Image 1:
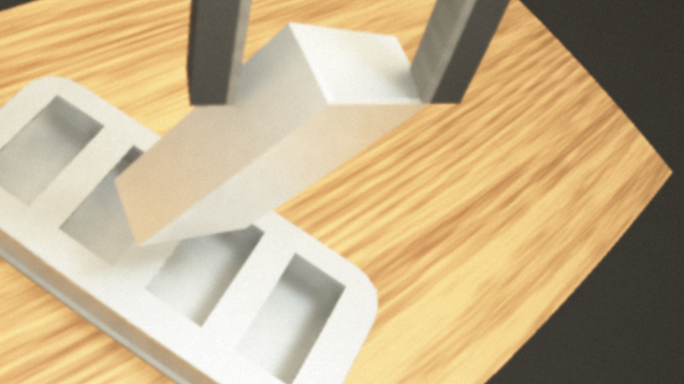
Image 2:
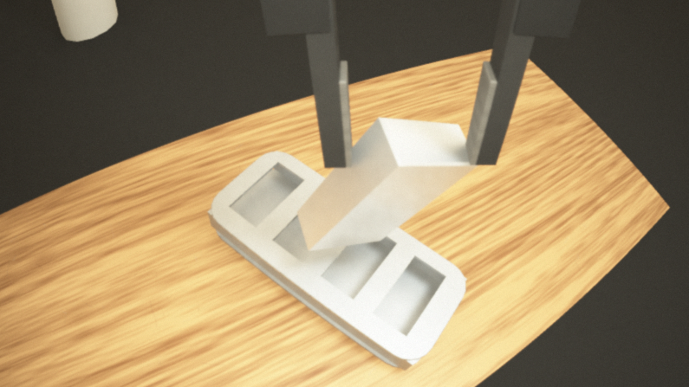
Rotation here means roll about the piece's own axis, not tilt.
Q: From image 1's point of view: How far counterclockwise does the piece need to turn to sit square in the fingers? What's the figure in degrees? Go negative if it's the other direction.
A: -21

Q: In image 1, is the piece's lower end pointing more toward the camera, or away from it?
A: Away

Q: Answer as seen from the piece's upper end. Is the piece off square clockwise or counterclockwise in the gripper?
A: Counterclockwise

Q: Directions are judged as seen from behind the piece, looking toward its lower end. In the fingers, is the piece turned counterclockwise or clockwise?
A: Counterclockwise
